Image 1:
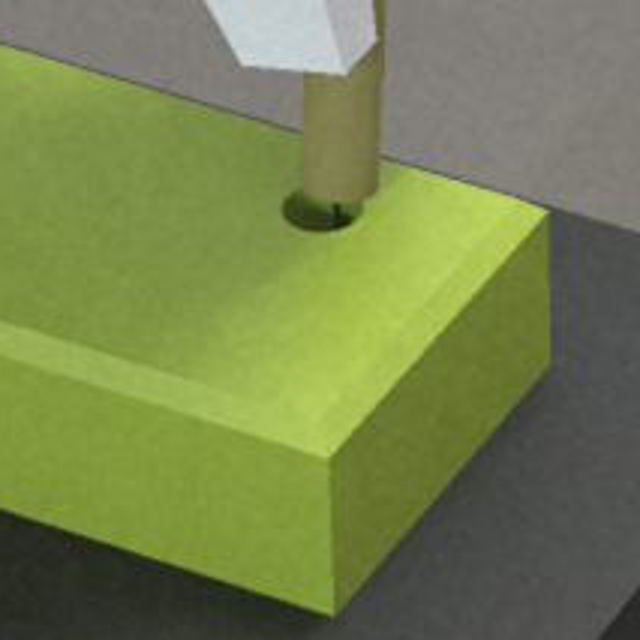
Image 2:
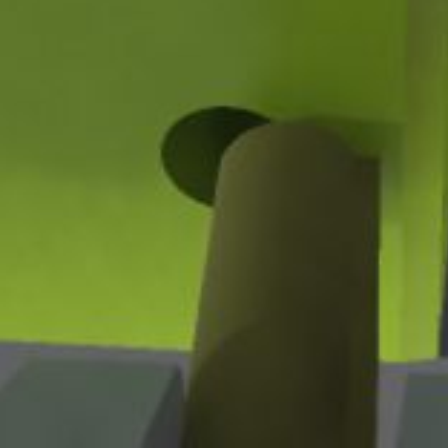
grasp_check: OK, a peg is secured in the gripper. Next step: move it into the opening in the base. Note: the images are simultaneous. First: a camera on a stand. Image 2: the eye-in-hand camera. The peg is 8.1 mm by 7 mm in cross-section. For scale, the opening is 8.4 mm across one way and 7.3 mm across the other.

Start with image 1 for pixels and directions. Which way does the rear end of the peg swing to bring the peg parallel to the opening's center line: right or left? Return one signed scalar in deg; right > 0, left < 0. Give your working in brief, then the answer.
Tip at (339, 183)
10 mm back along its center line: (343, 84)
If it were straight, that would be at (336, 90)
The difference has a component of 7.0 px right
At about 11.53 px/mm, that's 7.0 / 11.53 = 0.6 mm
Its rear end leans asin(0.6 / 10) = 3° that way, so its tip points left
=> -3
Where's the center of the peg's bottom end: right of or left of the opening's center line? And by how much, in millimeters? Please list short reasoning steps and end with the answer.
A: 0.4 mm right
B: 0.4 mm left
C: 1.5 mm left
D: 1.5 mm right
Tip at (339, 183), opening at (322, 208)
Gap along the axis ≈ 0.7 mm
Pushed straight in, it lands at (339, 189)
Its miss has a component of 17.7 px right
Scale that way ≈ 11.45 px/mm
Offset = 17.7 / 11.45 = 1.5 mm
=> D
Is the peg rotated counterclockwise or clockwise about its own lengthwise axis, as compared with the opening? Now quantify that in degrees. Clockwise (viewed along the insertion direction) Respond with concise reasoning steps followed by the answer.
Across its tip, its midline runs from (304, 173) to (374, 193)
Matched to the opening, that would run from (305, 172) to (374, 193)
So it's rolled about 1° counterclockwise
=> 1° counterclockwise
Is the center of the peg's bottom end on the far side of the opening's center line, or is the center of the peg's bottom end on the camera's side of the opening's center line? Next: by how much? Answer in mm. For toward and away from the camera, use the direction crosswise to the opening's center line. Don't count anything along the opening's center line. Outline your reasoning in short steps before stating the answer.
Image 1: tip at (339, 183), opening at (322, 208)
Image 2: tip at (289, 173), opening at (231, 160)
Let g be the gap along the axis, d the offset away from image 1's camera, and s the offset to the right in image 1
s ≈ 1.6 mm
In image 1 it looks 2.1 mm out along the axis: 0.81 g + 0.59 d = 2.1
In image 2 it looks -0.1 mm out along the axis: 0.71 g - 0.5 d + 0.49 s = -0.1
Solving: g = 0.6 mm, d = 2.7 mm
=> 2.7 mm to the far side
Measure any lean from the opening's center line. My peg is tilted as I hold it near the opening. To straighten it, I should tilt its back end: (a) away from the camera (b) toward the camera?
b
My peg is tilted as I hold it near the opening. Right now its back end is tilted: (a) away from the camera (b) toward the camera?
a
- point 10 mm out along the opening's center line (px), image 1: (319, 115)
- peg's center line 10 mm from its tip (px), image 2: (274, 336)
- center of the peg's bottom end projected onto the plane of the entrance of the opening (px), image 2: (291, 163)
